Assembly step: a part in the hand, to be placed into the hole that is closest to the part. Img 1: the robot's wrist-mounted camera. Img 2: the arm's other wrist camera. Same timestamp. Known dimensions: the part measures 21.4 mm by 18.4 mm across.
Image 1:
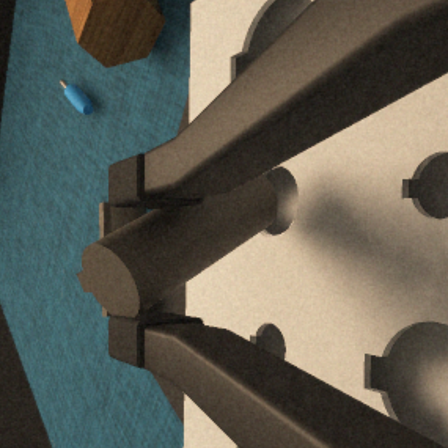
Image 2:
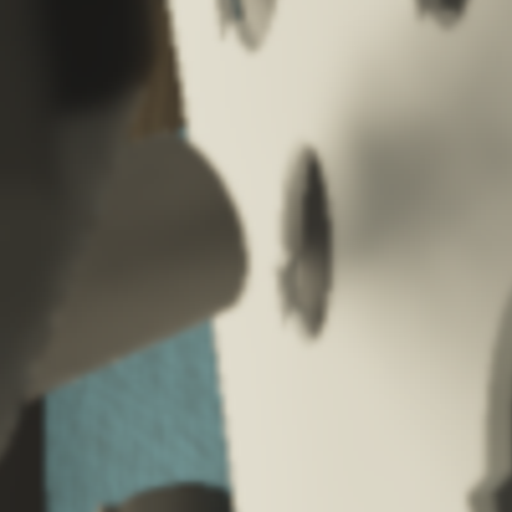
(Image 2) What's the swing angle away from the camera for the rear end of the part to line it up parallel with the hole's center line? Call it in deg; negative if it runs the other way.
22
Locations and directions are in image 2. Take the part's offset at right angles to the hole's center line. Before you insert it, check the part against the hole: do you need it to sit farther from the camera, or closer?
Farther
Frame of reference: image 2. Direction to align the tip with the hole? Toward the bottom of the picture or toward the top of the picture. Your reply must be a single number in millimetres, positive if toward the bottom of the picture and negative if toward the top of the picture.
2.1
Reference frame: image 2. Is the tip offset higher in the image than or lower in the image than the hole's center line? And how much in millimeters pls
Higher, 2.1 mm
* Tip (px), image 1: (248, 197)
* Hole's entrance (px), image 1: (272, 200)
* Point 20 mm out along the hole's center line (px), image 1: (213, 197)
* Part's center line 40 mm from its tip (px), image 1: (140, 263)
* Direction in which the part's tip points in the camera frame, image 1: [0.70, -0.43, 0.57]
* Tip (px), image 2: (189, 223)
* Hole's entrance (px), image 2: (305, 241)
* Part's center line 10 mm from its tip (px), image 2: (104, 258)
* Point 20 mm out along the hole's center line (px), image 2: (107, 248)
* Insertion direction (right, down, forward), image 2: [1.00, -0.04, 0.00]
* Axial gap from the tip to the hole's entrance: 12.6 mm
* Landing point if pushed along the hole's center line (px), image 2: (316, 219)
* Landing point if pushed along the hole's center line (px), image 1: (284, 200)
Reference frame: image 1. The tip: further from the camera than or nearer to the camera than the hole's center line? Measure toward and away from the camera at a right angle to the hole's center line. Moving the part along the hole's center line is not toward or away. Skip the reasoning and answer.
Nearer
